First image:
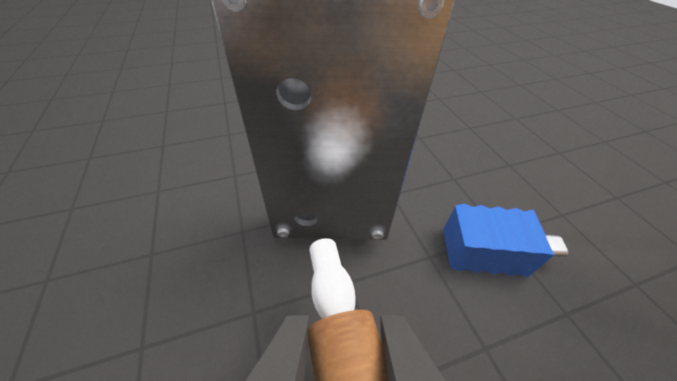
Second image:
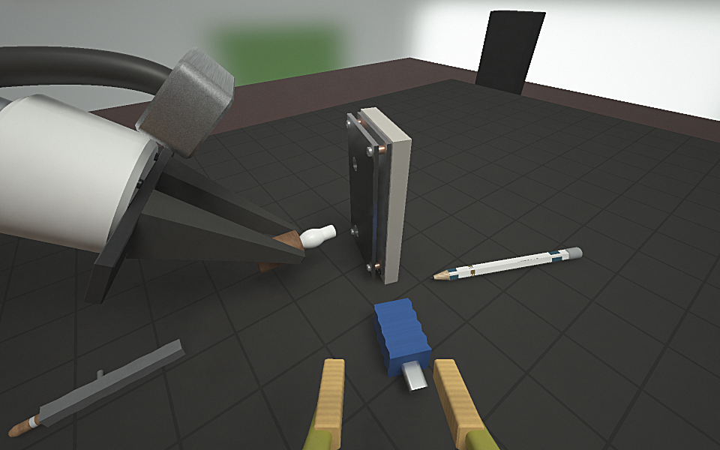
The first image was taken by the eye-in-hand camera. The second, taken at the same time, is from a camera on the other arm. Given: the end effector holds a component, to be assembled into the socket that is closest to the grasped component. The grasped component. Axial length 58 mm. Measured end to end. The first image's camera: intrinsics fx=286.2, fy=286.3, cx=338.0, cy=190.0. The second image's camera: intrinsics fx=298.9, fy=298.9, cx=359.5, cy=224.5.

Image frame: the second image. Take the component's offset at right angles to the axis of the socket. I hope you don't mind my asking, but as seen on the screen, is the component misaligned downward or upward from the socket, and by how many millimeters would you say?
Upward, 4 mm
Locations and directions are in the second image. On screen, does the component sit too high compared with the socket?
Yes
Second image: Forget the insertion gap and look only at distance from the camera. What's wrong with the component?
Too close to the camera.
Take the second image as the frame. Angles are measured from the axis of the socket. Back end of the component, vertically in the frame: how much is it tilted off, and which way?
9°, down
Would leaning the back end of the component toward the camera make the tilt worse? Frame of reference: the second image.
Yes
